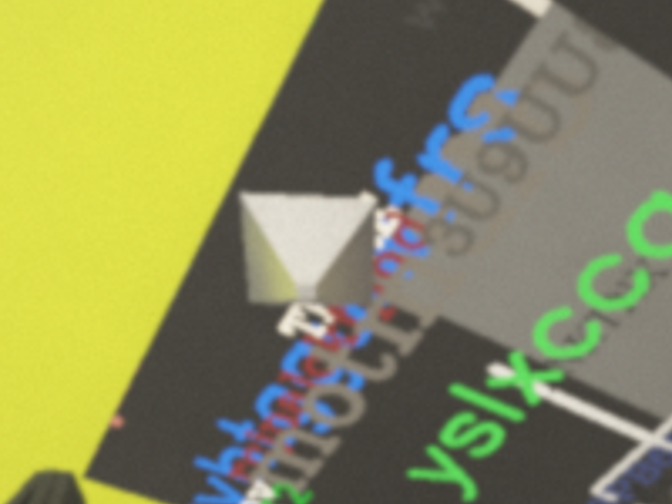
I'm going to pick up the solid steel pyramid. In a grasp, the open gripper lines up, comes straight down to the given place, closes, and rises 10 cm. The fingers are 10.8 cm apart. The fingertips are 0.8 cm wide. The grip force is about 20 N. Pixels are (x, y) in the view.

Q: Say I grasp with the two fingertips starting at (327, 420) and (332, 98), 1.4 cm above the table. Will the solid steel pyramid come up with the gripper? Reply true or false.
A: false
